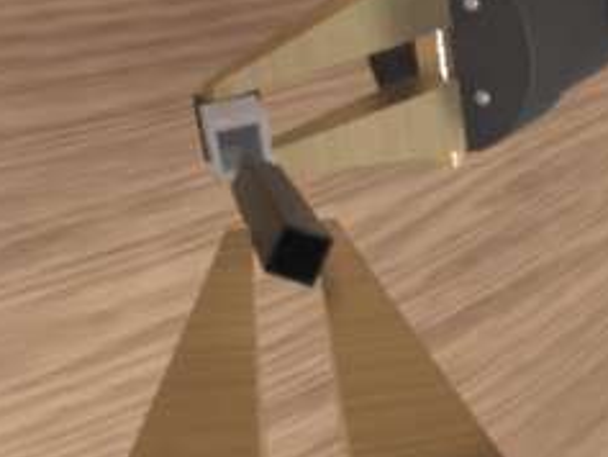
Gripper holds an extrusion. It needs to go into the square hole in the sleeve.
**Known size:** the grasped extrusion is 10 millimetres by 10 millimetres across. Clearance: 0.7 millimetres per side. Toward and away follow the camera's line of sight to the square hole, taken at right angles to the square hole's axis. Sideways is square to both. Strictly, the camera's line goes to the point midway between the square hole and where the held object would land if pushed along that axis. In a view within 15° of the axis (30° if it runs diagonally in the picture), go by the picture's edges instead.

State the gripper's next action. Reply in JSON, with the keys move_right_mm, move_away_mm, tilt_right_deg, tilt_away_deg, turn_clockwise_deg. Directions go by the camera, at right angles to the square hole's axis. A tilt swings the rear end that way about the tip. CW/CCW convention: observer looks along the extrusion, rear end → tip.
{"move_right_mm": -0.5, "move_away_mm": -3.7, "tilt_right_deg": -2, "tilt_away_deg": 4, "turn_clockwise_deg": -33}
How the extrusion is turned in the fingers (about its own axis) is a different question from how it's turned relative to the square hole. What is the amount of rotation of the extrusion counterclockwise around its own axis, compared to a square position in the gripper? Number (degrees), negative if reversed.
-28
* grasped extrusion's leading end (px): (255, 177)
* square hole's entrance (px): (240, 147)
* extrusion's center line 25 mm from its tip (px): (271, 206)
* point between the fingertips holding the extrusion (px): (282, 233)
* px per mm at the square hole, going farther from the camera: 3.6
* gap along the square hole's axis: 14.7 mm
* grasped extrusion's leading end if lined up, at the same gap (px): (248, 165)
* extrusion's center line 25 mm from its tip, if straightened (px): (271, 215)
